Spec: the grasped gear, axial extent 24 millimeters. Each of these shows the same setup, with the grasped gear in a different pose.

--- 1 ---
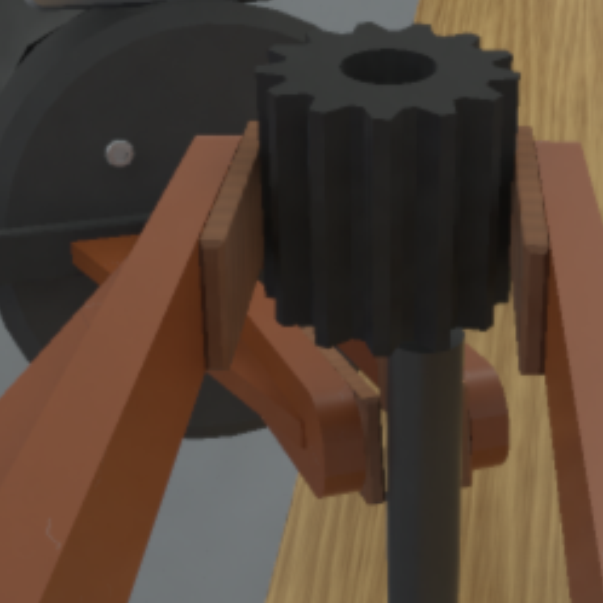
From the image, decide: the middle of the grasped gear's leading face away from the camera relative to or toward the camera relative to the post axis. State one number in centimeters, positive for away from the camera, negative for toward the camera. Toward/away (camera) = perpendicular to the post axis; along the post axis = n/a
0.01
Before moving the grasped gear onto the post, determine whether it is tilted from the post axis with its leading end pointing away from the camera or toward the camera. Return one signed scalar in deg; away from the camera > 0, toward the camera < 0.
4
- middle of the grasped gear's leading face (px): (387, 288)
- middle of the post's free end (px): (425, 334)
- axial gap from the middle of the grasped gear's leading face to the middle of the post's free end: 0.50 cm

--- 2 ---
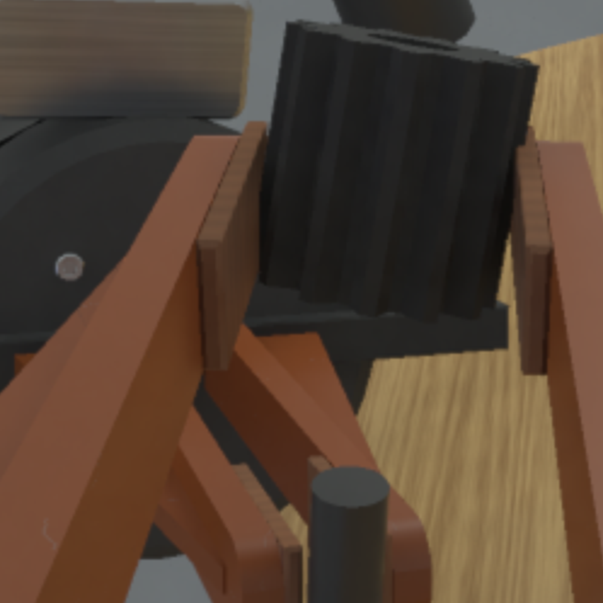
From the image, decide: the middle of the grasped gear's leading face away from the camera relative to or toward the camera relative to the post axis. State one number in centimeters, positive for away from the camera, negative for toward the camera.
0.10
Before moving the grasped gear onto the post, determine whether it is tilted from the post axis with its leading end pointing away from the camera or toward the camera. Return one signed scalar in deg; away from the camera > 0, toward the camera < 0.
-8
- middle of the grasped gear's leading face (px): (372, 283)
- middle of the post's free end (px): (350, 485)
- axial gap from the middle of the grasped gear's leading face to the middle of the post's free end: 2.15 cm

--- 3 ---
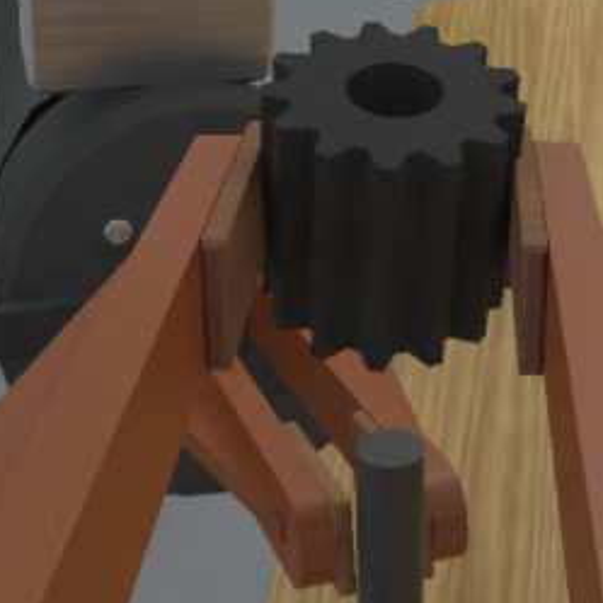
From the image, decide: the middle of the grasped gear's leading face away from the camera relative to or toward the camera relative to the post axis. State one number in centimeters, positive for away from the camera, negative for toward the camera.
-0.85
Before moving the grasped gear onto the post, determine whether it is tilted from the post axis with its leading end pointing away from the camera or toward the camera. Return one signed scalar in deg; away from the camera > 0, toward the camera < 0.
15
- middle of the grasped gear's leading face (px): (383, 286)
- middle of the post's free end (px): (390, 447)
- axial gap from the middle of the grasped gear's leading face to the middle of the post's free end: 2.44 cm

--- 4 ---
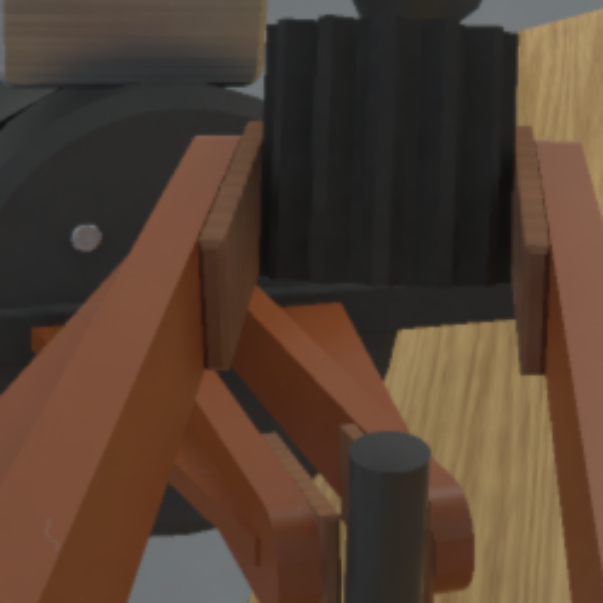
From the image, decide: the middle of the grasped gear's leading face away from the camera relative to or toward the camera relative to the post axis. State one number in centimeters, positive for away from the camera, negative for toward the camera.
0.46
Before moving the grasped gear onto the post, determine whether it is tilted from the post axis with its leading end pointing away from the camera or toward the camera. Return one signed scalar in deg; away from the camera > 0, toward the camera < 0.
-19
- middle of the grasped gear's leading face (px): (384, 278)
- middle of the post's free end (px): (390, 451)
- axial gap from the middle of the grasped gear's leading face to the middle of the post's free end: 1.59 cm

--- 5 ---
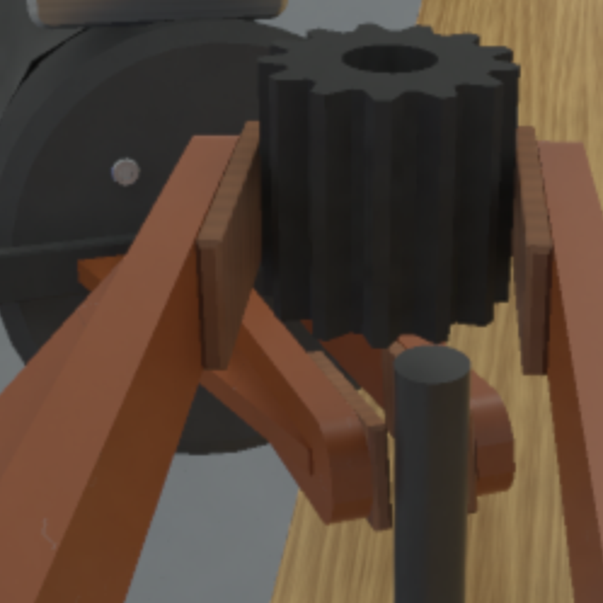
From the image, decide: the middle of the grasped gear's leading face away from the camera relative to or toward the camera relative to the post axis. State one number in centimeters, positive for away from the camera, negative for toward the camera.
-0.10
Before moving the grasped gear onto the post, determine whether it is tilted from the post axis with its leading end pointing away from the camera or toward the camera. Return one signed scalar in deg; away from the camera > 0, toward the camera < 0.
0
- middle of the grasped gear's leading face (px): (386, 288)
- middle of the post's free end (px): (432, 363)
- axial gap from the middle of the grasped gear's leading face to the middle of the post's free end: 0.89 cm

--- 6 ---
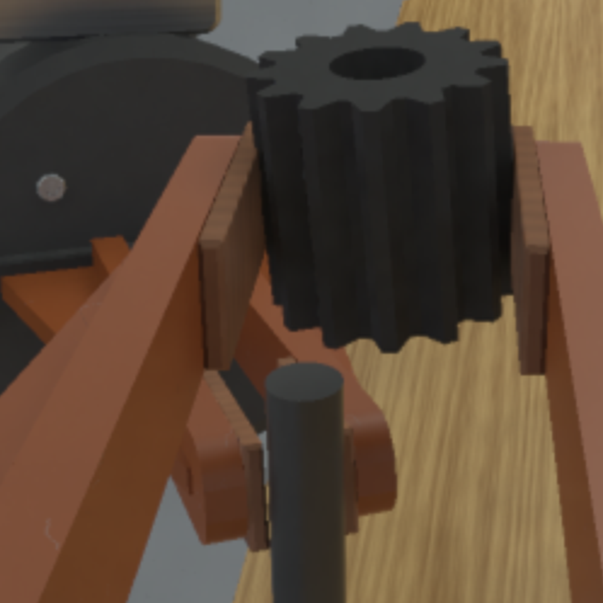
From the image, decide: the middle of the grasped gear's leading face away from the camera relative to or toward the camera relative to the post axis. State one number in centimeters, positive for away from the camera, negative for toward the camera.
0.09
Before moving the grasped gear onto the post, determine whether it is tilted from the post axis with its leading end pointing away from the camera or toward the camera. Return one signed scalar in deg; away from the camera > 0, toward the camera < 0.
3
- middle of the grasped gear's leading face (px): (395, 288)
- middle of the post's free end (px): (304, 381)
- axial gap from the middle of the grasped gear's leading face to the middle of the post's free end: 0.95 cm

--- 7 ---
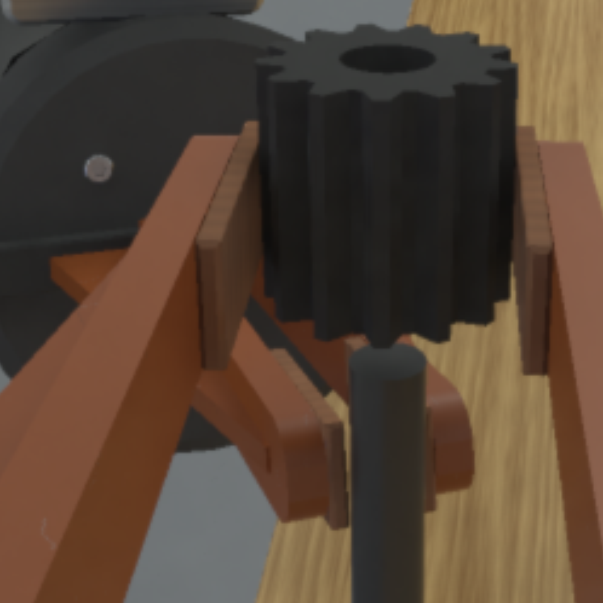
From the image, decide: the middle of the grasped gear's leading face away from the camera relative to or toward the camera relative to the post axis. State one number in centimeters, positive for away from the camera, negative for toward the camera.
0.00
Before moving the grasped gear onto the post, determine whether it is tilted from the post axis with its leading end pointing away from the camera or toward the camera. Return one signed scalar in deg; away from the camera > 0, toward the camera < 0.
0
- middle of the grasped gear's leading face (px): (387, 288)
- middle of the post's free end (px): (388, 360)
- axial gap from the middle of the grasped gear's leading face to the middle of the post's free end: 0.80 cm
